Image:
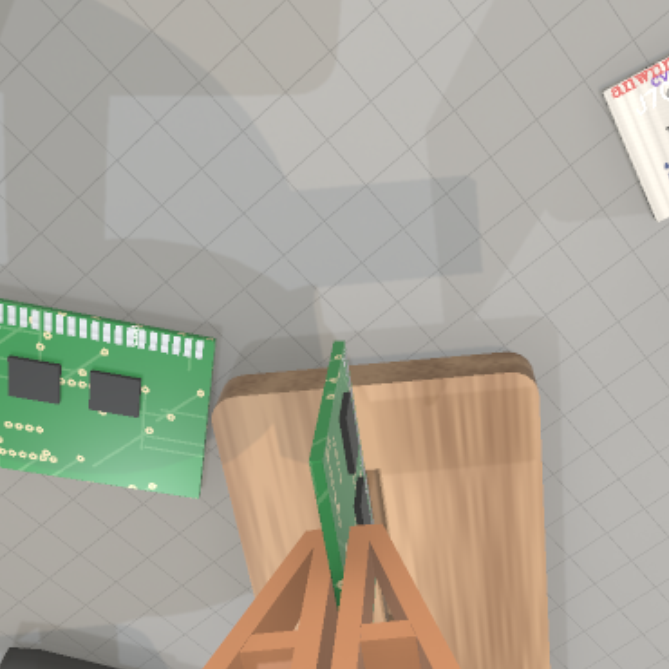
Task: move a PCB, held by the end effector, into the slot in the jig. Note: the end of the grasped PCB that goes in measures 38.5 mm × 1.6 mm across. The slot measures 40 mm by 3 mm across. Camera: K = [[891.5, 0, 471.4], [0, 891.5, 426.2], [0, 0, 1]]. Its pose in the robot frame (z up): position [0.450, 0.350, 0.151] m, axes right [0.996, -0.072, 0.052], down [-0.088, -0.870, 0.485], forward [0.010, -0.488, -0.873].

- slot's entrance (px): (383, 556)
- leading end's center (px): (357, 452)
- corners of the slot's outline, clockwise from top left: (362, 472), (378, 470), (402, 632), (387, 633)
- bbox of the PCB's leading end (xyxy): [333, 340, 377, 550]
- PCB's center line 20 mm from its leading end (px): (348, 525)
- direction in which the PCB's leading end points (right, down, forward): [-0.05, -0.48, 0.87]
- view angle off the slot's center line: 37.3°
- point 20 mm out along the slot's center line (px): (379, 625)
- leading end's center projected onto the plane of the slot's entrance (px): (364, 393)
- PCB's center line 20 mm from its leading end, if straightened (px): (348, 525)
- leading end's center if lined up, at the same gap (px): (379, 627)
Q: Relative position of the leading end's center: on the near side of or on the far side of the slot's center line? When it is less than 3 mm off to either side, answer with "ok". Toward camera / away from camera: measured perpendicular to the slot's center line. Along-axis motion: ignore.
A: near side
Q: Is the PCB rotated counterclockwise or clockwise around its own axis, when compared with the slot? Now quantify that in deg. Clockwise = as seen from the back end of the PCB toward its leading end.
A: 0.2° counterclockwise
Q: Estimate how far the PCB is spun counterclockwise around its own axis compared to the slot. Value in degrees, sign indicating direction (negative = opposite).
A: 0.2
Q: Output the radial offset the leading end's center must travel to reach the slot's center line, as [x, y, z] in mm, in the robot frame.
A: [-1.0, -36.3, 0.0]
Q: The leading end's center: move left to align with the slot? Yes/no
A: no
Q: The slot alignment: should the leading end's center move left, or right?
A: right
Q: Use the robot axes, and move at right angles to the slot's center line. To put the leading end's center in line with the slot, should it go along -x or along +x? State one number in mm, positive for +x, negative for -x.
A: -1.0
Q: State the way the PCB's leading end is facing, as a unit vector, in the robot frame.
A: [0.00, 0.00, -1.00]
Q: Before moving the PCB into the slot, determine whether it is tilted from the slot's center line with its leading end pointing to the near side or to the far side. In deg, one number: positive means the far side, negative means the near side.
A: 0.0
